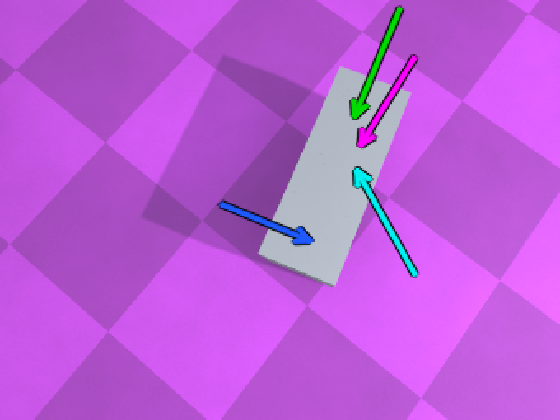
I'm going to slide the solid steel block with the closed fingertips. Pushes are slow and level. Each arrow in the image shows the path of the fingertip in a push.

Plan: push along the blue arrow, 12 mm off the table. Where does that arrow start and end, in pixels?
From (221, 204) to (309, 240)

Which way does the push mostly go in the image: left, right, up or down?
right

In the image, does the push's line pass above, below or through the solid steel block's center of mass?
Below it

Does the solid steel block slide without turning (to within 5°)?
No
